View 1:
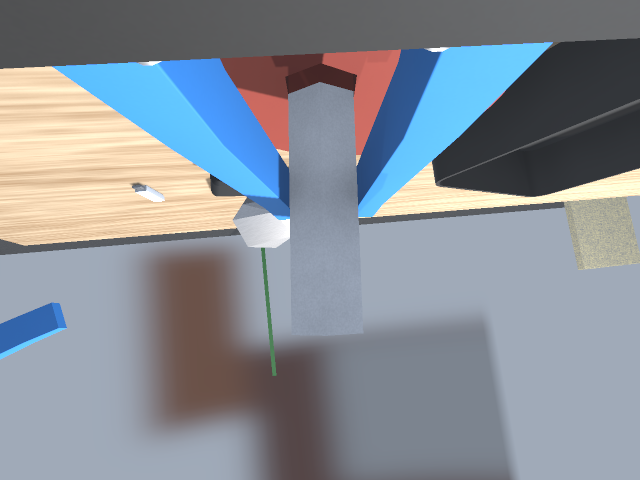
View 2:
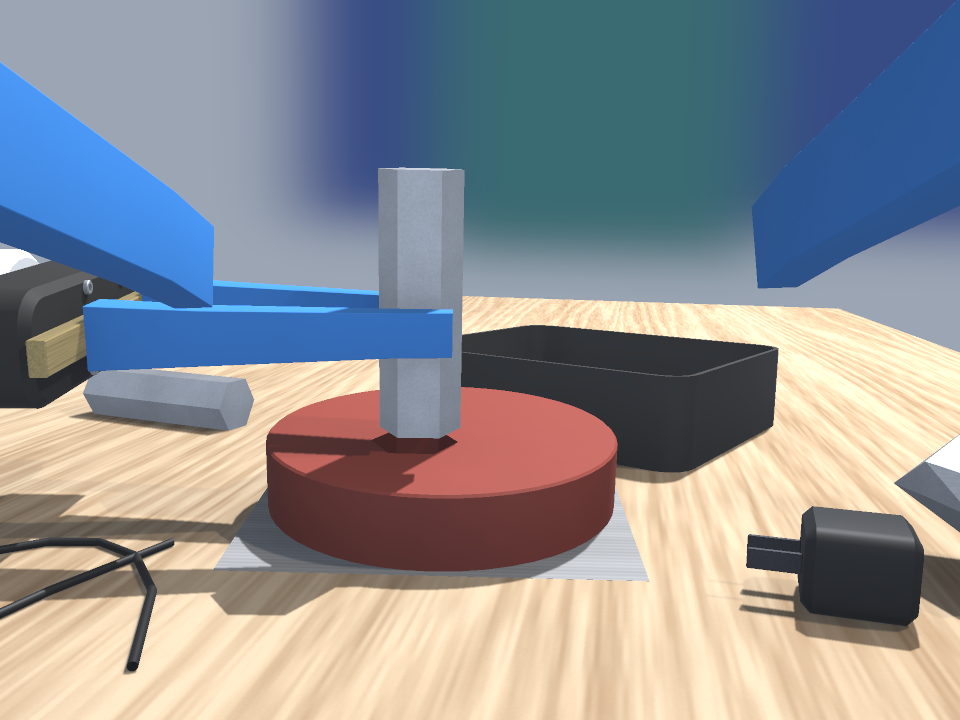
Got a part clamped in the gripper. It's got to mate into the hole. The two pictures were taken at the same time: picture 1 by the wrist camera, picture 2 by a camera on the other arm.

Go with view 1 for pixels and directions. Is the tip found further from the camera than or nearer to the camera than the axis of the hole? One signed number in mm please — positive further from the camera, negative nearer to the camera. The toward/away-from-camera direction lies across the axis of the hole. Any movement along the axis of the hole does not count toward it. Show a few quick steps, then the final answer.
View 1: tip at [321, 102], hole at [321, 87]
View 2: tip at [420, 427], hole at [414, 441]
Let g be the gap along the axis, d the offset away from view 1's camera, and s the offset to the right in view 1
s ≈ -0.1 mm
In view 1 it looks 5.9 mm out along the axis: 0.86 g + 0.51 d = 5.9
In view 2 it looks 2.0 mm across the axis (right is positive): 1.0 d + 0.08 s = 2.0
Solving: g = 5.7 mm, d = 2.0 mm
Answer: 2.0
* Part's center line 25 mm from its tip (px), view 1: [323, 158]
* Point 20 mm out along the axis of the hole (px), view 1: [322, 131]
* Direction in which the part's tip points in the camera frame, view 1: [-0.03, -0.99, 0.15]
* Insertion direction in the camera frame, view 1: [-0.03, -0.99, 0.15]
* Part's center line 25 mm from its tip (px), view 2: [420, 363]
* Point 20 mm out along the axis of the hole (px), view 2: [414, 390]
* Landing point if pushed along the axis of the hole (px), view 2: [419, 441]
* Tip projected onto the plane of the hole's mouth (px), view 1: [321, 89]
